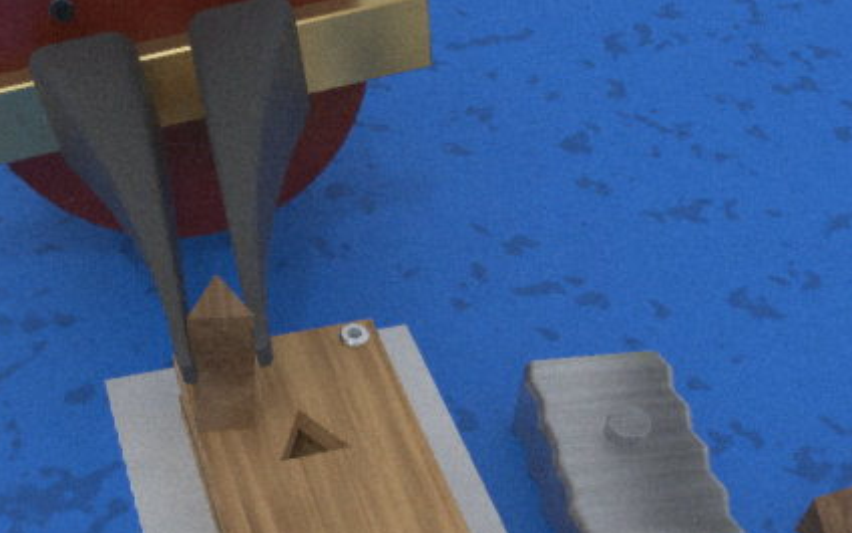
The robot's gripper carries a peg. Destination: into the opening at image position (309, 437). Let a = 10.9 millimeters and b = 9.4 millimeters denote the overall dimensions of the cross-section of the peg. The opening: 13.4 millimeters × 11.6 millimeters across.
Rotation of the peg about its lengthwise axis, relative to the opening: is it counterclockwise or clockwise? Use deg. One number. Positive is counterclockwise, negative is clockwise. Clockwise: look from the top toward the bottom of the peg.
-9
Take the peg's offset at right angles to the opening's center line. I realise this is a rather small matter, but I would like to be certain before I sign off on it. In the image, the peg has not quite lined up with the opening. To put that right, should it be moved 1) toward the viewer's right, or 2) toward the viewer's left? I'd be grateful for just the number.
1
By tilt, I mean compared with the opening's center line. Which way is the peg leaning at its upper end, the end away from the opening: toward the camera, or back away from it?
Toward the camera
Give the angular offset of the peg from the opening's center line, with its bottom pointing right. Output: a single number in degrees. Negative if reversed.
-2
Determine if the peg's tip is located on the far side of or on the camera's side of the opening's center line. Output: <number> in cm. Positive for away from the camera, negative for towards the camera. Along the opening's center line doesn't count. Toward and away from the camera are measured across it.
0.53
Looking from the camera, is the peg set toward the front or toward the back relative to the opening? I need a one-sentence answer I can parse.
It is set toward the back.
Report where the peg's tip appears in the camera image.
[224, 416]
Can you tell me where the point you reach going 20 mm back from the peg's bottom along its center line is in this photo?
[221, 346]
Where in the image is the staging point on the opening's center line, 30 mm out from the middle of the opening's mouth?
[310, 313]
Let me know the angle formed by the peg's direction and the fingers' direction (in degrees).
96
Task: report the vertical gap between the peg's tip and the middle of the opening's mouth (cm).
0.06
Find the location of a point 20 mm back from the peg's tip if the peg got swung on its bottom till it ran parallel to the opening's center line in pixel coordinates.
[217, 336]
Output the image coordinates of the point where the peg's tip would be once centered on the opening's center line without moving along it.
[309, 435]
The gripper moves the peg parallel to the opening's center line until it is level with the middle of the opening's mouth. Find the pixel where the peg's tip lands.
[224, 419]
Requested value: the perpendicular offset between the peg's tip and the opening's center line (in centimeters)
1.65
